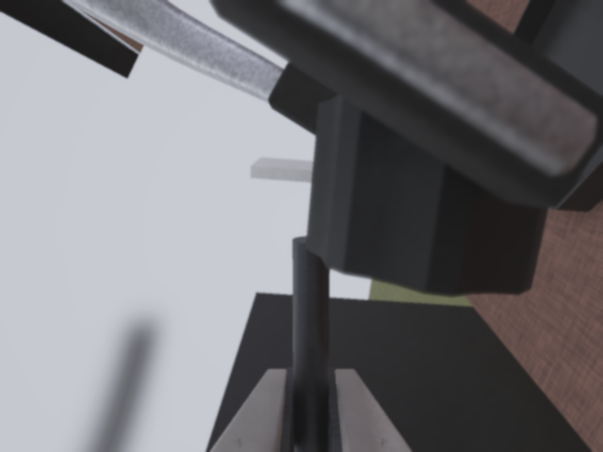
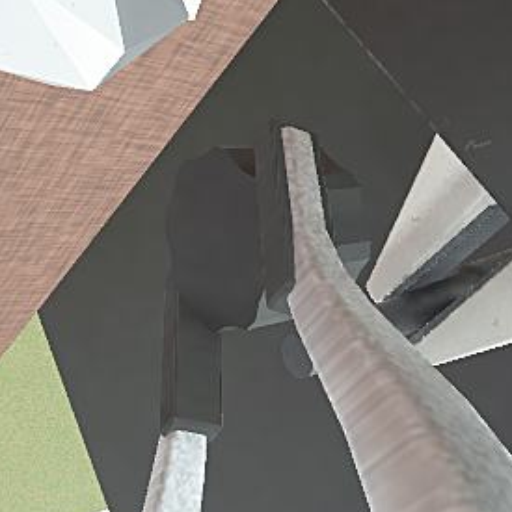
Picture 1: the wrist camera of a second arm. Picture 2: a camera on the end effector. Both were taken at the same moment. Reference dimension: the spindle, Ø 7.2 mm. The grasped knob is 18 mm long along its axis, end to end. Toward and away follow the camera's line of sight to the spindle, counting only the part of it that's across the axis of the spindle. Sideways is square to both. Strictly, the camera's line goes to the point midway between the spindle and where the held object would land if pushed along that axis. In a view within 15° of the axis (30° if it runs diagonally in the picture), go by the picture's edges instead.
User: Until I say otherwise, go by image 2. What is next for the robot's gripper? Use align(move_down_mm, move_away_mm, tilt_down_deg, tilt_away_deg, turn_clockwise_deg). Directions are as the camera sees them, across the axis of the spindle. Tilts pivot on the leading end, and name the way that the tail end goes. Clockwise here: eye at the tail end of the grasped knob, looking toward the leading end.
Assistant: align(18.4, 13.1, 5, -2, 0)
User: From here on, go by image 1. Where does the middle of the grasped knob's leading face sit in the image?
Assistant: (408, 259)
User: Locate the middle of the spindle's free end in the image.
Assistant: (311, 239)
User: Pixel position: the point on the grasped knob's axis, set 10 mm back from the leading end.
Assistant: (419, 179)
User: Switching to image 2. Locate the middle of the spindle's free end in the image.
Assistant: (296, 356)
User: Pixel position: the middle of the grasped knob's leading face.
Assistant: (308, 228)
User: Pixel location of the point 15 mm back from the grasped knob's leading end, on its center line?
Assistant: (229, 238)
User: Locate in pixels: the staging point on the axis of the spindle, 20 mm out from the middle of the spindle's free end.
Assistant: (200, 395)
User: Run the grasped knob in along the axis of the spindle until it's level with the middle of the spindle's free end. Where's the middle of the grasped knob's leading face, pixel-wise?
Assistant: (314, 226)
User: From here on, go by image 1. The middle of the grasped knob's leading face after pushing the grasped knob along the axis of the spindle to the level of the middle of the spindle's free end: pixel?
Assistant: (407, 268)
